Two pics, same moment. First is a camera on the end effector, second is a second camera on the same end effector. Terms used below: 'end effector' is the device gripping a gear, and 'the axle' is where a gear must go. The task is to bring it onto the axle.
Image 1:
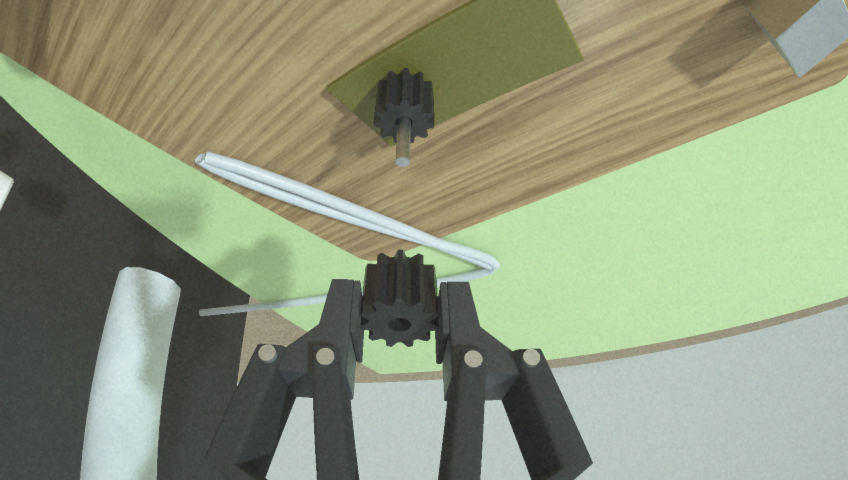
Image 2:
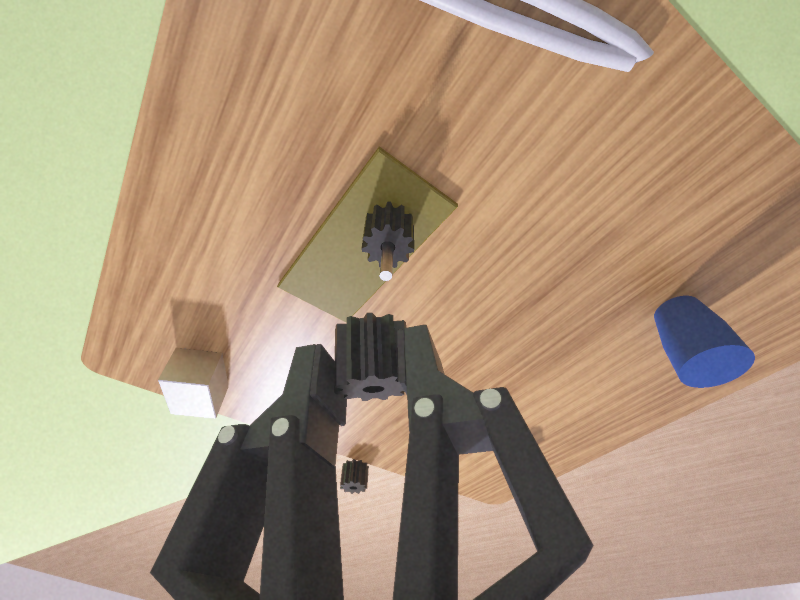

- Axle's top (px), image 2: (385, 275)

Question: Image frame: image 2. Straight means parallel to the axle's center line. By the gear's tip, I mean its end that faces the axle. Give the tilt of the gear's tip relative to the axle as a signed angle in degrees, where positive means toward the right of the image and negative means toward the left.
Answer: -6°

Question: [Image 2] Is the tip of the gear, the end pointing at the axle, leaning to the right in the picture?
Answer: No
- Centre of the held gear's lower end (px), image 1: (400, 276)
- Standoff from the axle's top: 38.6 mm
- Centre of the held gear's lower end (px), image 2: (371, 329)
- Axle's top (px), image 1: (402, 162)
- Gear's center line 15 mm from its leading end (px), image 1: (399, 313)

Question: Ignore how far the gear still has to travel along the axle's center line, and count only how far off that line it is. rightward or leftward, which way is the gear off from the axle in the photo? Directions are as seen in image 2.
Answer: leftward
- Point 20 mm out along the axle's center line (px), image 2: (383, 310)
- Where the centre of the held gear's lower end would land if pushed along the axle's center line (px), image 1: (402, 179)

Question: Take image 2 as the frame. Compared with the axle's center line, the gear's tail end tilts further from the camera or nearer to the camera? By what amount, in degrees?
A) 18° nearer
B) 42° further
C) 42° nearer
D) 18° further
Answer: D
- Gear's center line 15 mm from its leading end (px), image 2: (373, 375)
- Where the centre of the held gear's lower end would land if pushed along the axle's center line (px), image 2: (378, 256)

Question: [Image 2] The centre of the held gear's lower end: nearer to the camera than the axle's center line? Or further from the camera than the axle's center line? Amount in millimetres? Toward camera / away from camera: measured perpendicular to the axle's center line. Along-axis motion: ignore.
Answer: Nearer, 9.1 mm
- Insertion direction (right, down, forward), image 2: [0.03, -0.66, 0.75]
